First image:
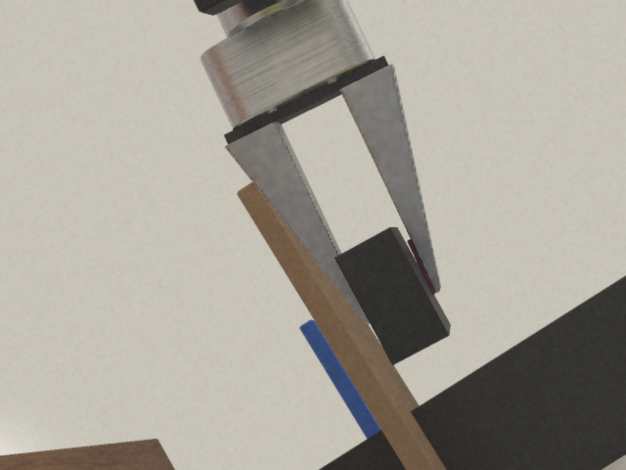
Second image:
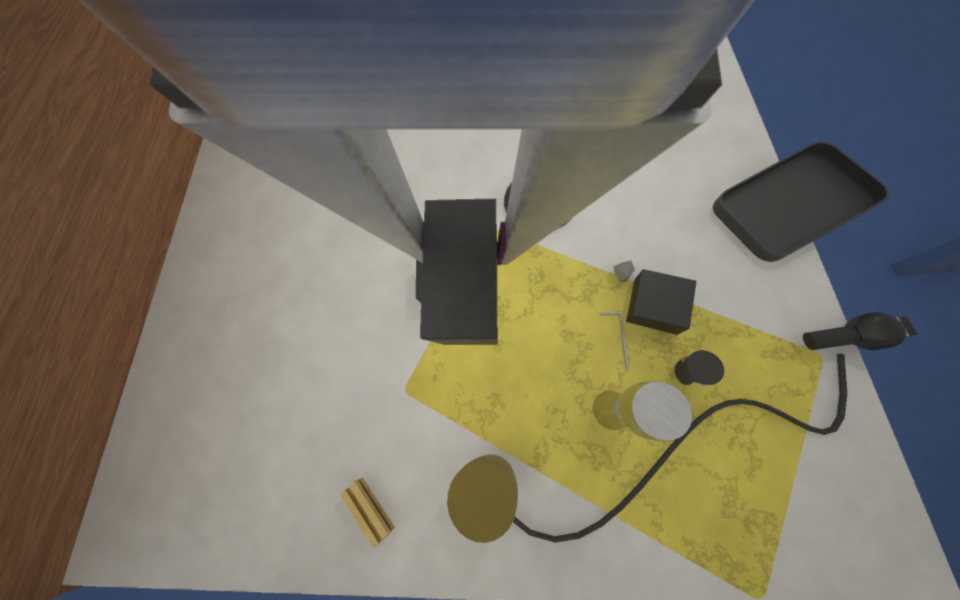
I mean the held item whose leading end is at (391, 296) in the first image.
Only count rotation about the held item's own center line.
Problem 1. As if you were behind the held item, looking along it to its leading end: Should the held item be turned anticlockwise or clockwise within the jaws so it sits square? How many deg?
anticlockwise, 3 degrees

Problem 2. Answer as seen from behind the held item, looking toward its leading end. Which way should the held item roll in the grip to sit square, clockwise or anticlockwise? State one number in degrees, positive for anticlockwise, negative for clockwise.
3
